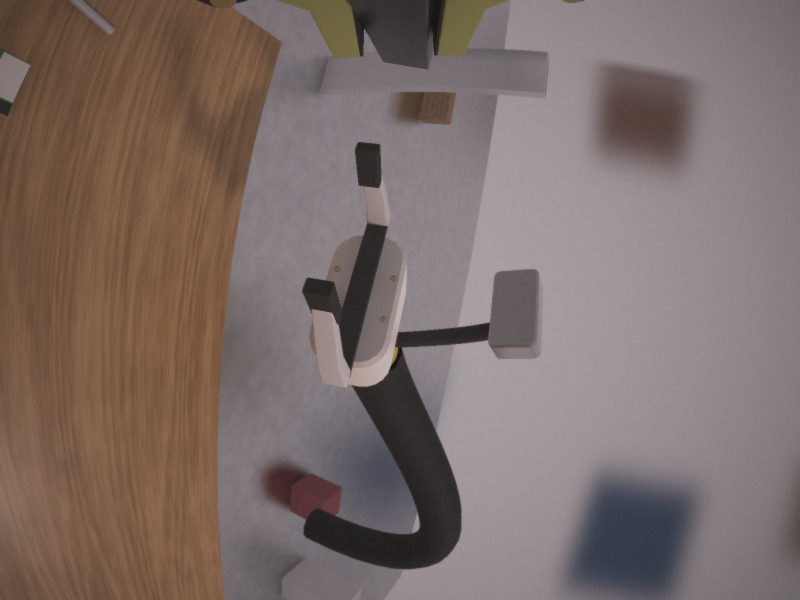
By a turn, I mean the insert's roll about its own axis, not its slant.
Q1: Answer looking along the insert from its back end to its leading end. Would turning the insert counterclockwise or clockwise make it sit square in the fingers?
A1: Counterclockwise
